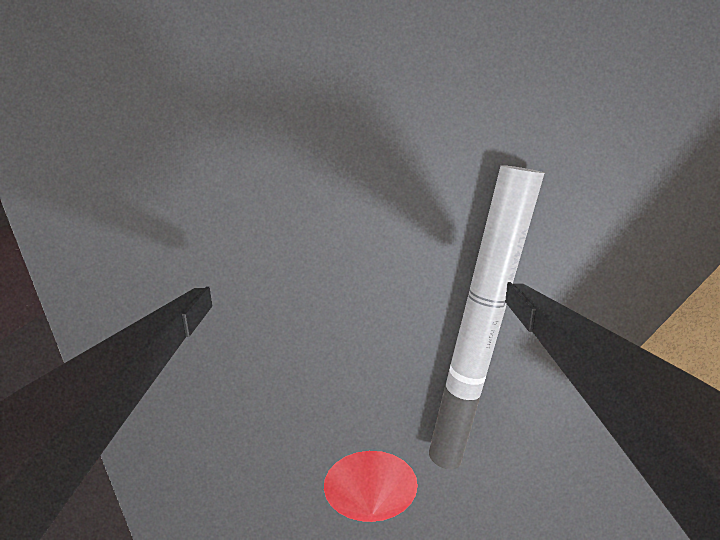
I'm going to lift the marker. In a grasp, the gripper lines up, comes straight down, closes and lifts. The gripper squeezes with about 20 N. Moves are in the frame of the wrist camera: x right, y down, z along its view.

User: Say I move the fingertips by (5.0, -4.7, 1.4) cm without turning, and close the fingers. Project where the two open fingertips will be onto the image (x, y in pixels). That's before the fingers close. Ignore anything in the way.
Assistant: (352, 173) and (620, 169)

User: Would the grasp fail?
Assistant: No

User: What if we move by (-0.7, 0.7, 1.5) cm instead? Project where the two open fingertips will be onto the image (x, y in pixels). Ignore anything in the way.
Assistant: (206, 311) and (474, 307)

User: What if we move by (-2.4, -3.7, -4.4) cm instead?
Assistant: (54, 158) and (471, 152)

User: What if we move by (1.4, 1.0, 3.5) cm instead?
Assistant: (270, 314) and (508, 310)
